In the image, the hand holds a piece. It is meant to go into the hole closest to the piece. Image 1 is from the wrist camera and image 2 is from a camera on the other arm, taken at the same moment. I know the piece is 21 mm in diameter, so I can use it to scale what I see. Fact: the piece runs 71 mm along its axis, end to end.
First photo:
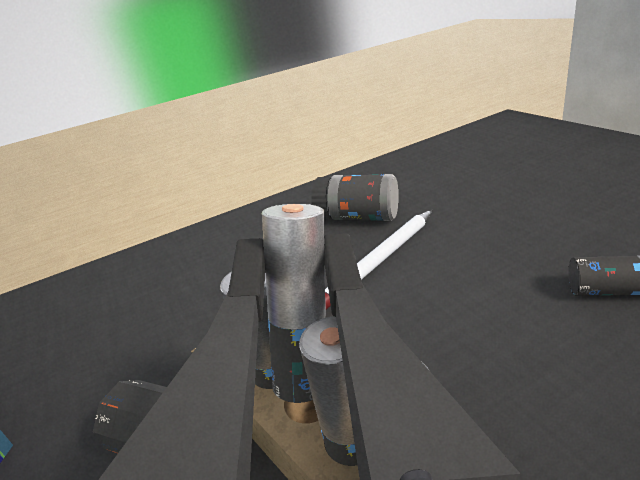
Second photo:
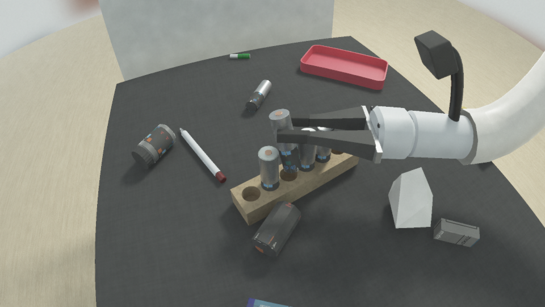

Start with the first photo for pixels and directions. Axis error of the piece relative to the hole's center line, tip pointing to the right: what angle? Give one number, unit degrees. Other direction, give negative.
-11

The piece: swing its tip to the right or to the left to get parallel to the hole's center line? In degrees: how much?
11° right

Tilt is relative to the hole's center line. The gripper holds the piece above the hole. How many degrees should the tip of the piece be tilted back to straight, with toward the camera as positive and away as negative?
-11°

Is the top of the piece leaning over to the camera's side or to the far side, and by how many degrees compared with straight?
To the far side, 11 degrees.

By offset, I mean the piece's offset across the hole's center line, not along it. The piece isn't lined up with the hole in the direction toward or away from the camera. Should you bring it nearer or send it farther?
Farther
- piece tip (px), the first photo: [299, 385]
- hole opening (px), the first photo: [309, 400]
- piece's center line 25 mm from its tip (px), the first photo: [297, 328]
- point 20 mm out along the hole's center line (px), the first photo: [300, 366]
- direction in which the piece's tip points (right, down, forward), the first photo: [0.02, 0.95, 0.31]
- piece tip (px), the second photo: [292, 167]
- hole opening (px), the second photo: [288, 174]
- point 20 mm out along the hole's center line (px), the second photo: [288, 163]
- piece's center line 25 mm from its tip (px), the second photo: [288, 149]
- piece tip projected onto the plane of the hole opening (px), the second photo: [292, 175]
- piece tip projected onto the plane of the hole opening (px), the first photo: [306, 410]
